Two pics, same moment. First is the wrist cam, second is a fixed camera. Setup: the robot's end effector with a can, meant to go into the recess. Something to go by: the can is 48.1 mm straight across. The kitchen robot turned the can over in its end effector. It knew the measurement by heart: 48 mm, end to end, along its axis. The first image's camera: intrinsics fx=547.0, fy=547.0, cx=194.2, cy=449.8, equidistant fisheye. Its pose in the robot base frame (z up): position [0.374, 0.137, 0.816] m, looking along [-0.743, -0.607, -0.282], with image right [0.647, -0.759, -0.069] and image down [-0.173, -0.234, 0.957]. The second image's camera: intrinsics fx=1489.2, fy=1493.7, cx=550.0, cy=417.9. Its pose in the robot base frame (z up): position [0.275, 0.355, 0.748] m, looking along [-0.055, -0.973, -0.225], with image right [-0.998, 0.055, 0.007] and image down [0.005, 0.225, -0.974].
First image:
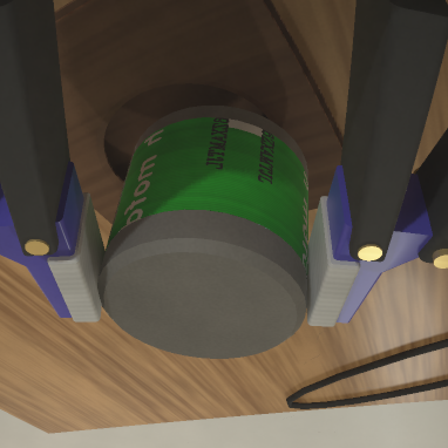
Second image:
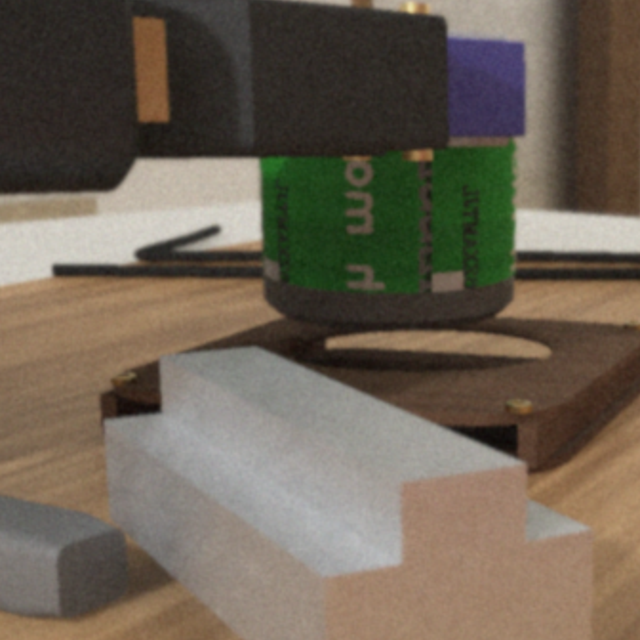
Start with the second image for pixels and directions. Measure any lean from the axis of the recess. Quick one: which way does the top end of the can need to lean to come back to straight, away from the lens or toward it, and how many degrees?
Away from the lens, 3°

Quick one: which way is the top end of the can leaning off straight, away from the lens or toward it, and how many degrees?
Toward the lens, 3°

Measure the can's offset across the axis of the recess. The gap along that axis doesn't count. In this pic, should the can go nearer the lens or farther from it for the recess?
Nearer

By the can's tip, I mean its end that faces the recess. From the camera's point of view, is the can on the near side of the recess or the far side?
The far side.

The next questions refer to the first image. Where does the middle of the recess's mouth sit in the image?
[191, 154]

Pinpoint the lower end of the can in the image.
[220, 169]

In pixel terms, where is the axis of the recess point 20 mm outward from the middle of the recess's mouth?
[185, 204]

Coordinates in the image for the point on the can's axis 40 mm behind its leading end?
[203, 283]

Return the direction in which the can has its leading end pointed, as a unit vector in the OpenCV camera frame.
[0.12, -0.94, 0.31]

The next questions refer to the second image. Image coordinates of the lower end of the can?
[390, 305]

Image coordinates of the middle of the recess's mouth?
[420, 344]

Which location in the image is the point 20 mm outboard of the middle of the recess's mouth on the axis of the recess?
[419, 239]

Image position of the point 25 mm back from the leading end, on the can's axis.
[389, 175]

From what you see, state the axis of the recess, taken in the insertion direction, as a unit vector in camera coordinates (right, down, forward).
[-0.01, 0.97, 0.22]

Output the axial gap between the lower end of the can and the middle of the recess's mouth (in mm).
6.6 mm

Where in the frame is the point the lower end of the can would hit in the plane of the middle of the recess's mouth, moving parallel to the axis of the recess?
[390, 339]

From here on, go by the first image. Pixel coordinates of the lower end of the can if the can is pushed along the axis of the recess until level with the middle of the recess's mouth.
[221, 154]

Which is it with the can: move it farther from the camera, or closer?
Move it farther from the camera, 1.2 mm.

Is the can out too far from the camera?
No

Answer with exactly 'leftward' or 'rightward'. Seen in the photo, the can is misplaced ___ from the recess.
rightward

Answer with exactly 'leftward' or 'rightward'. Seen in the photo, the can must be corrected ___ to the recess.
leftward
